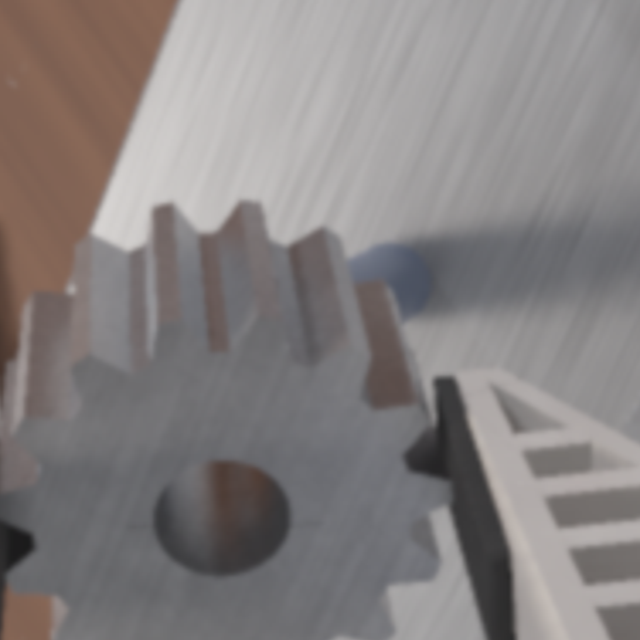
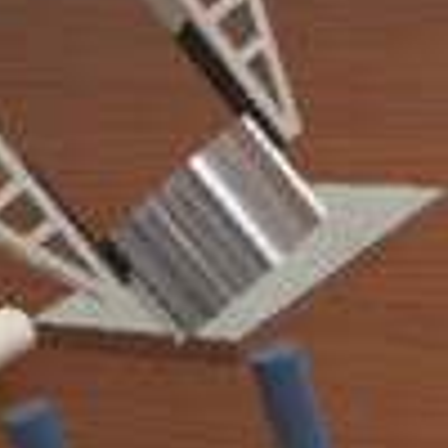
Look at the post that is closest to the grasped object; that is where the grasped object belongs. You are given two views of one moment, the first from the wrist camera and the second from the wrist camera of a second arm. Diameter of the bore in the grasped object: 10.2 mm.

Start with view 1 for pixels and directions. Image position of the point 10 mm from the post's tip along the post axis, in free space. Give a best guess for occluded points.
[222, 390]
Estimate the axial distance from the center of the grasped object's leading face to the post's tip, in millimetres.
14.2 mm
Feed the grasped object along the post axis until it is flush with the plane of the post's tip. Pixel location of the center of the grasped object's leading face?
[259, 353]
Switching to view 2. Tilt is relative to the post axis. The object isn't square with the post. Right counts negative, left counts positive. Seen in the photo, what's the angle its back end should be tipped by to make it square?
-23°
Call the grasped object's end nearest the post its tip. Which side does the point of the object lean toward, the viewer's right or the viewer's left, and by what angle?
The viewer's right, 23°
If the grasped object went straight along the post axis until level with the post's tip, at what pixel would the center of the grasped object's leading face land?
[274, 354]
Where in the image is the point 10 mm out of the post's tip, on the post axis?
[257, 299]
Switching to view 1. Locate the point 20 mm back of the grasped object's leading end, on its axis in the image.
[221, 511]
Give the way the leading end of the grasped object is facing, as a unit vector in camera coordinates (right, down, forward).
[0.00, -0.45, 0.89]
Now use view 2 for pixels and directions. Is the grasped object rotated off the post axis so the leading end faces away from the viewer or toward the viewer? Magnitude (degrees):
Toward, 13°
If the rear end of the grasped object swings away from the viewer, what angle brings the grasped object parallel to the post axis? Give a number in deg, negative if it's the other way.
-13
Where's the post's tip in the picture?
[273, 351]
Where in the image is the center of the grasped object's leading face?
[251, 279]
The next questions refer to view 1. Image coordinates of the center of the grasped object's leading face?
[209, 384]
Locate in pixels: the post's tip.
[256, 368]
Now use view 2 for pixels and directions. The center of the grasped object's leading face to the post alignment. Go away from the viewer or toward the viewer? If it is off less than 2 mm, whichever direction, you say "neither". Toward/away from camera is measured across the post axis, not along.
neither
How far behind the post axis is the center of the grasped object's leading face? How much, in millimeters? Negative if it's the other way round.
-1.5
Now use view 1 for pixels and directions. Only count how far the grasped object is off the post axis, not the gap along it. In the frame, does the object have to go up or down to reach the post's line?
It has to go down in the frame.
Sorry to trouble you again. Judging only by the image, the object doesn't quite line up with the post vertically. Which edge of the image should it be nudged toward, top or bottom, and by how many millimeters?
Bottom, 1.4 mm
